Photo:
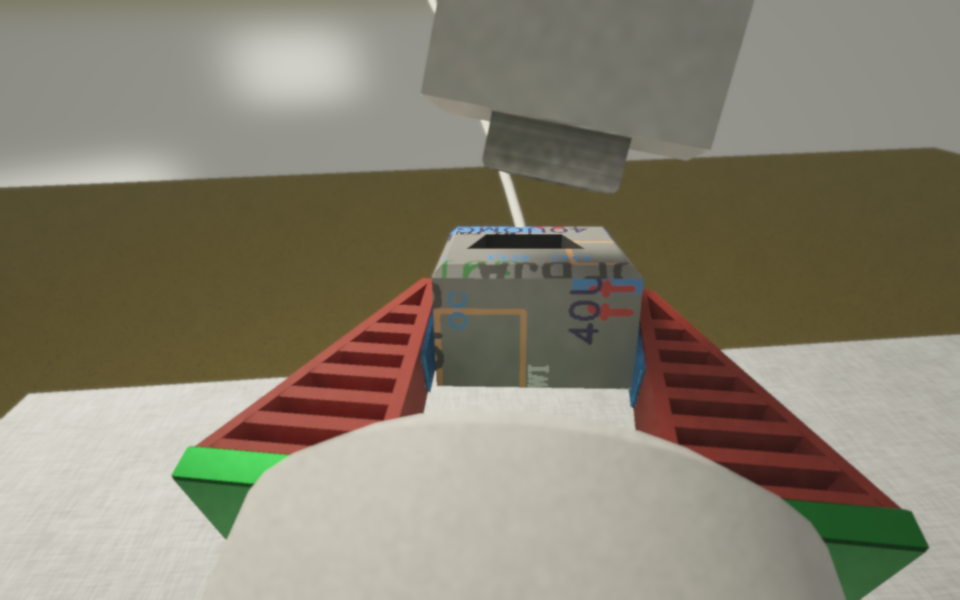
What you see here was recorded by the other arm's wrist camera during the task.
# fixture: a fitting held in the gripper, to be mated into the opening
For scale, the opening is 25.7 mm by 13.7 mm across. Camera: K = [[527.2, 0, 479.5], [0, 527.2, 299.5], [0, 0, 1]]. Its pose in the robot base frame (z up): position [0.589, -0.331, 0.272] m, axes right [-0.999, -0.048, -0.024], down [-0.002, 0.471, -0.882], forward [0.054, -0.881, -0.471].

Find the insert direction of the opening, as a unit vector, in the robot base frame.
[0.01, 0.13, -0.99]
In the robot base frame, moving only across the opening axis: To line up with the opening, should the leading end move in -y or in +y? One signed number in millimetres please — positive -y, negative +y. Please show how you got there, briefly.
Move right ≈ -4.9 mm, along [-1.00, 0.05, 0.00]
Move away from the camera ≈ 13.2 mm, along [-0.05, -0.99, -0.13]
y: -4.9 × 0.05 + 13.2 × -0.99 = -13.3 mm
Answer: 13.3
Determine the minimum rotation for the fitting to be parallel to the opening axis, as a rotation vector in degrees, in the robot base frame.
[-9, 12, 2]
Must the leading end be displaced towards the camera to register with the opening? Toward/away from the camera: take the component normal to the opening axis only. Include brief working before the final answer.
Leading end at [549, 181], opening at [524, 241]
Gap along the axis ≈ 15.2 mm
Pushed straight in, it lands at [546, 257]
Its miss has a component of 15.8 px towards the camera
Scale that way ≈ 1.2 px/mm
Offset = 15.8 / 1.2 = 13.2 mm
Answer: no
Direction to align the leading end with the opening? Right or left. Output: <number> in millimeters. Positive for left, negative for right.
4.9
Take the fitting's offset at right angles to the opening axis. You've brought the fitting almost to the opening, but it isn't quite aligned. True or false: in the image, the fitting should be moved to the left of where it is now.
True
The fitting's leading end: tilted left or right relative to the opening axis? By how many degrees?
12° left
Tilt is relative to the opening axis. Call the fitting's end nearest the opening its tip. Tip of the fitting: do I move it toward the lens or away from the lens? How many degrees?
Away from the lens, 10°
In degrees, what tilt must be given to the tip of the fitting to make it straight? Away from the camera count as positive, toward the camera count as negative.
+10°
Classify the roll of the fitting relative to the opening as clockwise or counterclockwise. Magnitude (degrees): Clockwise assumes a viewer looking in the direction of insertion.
8° clockwise
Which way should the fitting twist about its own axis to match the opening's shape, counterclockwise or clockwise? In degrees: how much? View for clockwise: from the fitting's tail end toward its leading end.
8° counterclockwise
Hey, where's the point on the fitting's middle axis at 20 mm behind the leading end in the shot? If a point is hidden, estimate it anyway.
[574, 73]
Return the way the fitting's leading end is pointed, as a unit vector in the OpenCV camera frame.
[-0.21, 0.96, 0.20]
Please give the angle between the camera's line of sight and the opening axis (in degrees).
76
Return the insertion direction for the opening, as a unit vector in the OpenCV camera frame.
[0.01, 0.94, 0.35]
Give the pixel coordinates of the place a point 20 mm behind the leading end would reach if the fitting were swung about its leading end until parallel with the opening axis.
[553, 68]
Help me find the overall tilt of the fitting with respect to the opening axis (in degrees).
15
